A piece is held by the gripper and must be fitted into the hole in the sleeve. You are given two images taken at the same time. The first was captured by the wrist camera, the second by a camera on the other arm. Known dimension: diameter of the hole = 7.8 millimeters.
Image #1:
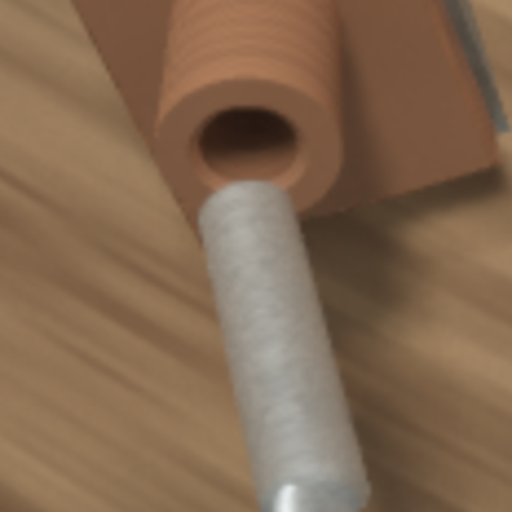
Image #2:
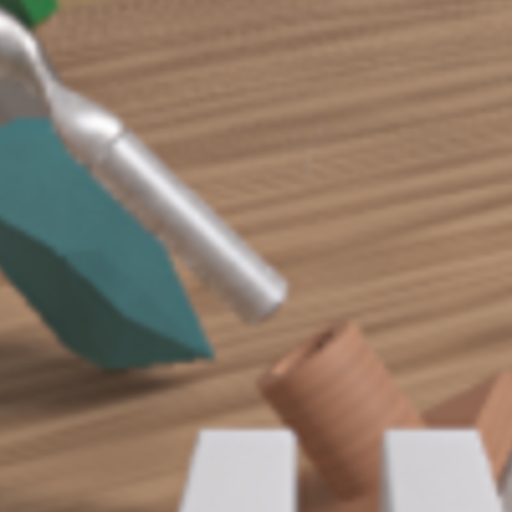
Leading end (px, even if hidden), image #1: [245, 209]
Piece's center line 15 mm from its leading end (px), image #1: [278, 350]
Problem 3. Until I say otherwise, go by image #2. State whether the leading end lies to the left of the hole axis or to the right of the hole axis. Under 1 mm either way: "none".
none
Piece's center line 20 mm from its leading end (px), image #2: [158, 199]
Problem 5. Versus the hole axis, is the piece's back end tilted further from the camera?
No
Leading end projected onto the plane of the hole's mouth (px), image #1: [248, 153]
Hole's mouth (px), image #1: [248, 152]
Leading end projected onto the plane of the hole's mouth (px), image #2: [302, 352]
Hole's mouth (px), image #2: [303, 352]
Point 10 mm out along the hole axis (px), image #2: [258, 288]
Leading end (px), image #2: [271, 308]
